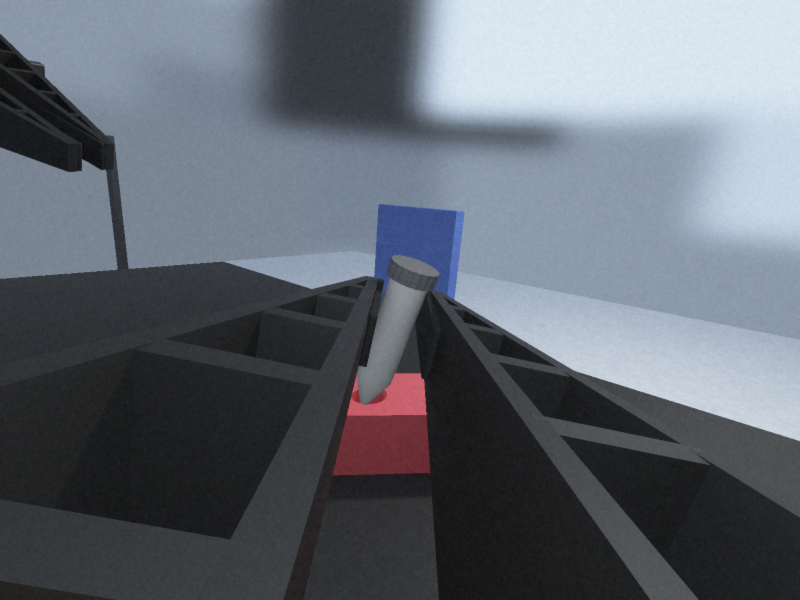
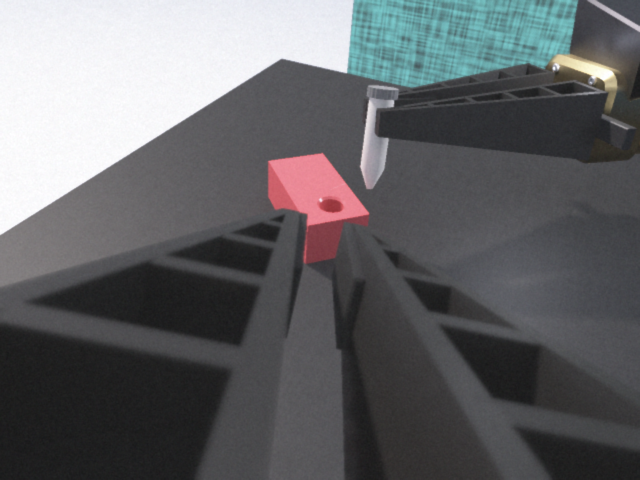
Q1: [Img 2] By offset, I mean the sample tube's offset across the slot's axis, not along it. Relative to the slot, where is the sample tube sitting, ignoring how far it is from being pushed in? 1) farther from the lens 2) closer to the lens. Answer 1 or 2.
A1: 1
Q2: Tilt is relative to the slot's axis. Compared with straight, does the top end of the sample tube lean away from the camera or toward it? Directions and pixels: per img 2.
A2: away
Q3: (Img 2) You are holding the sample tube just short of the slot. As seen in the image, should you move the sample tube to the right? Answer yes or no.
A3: No
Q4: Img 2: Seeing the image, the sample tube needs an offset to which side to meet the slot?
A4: The left
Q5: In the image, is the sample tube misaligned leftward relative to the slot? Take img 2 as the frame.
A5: No
